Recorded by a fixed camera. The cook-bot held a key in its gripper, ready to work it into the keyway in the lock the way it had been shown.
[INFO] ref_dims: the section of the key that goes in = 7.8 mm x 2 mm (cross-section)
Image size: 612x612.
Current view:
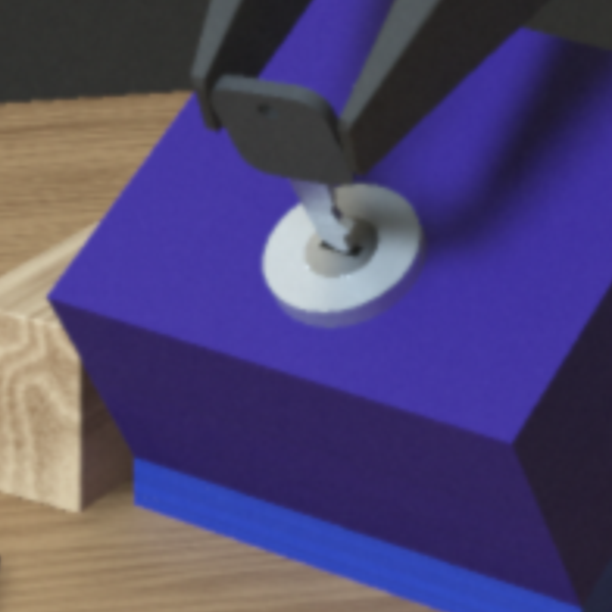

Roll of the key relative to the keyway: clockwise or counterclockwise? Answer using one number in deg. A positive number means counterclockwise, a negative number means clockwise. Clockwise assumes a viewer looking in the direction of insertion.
5
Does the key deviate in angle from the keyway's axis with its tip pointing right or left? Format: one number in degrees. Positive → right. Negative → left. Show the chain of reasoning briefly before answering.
Tip at [346, 246]
30 mm back along its center line: [288, 137]
If it were straight, that would be at [296, 135]
The difference has a component of 7.4 px left
At about 5.89 px/mm, that's 7.4 / 5.89 = 1.3 mm
Its rear end leans asin(1.3 / 30) = 2° that way, so its tip points right
So: 2
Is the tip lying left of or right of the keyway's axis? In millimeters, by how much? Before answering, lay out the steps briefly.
Tip at [346, 246], keyway at [341, 247]
Gap along the axis ≈ 1.1 mm
Pushed straight in, it lands at [347, 250]
Its miss has a component of 4.4 px right
Scale that way ≈ 5.68 px/mm
Offset = 4.4 / 5.68 = 0.8 mm
So: 0.8 mm right
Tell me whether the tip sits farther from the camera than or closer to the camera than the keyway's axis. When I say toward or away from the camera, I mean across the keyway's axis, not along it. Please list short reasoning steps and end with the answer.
Tip at [346, 246], keyway at [341, 247]
Gap along the axis ≈ 1.1 mm
Pushed straight in, it lands at [347, 250]
Its miss has a component of 5.9 px closer to the camera
Scale that way ≈ 4.12 px/mm
Offset = 5.9 / 4.12 = 1.4 mm
So: closer
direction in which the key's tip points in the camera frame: [0.30, 0.64, 0.70]
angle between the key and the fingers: 90°
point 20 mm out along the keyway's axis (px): [308, 174]
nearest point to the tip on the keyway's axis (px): [339, 243]
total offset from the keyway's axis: 1.6 mm
